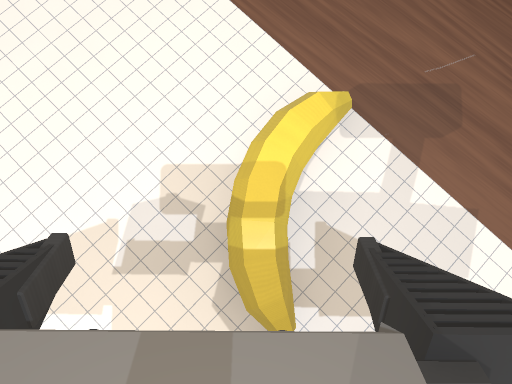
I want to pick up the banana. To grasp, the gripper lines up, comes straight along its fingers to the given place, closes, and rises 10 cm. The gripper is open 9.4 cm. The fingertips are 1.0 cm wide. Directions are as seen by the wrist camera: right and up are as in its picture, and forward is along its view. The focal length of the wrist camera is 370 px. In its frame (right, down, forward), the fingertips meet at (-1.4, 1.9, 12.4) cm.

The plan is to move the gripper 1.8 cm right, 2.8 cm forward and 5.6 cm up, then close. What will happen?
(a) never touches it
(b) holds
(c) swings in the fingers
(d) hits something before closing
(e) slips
a

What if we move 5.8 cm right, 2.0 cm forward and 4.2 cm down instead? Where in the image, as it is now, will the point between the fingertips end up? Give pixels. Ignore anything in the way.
(369, 349)

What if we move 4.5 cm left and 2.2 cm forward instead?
(105, 241)

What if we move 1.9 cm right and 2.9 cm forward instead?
(268, 239)

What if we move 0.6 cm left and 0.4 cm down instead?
(197, 261)
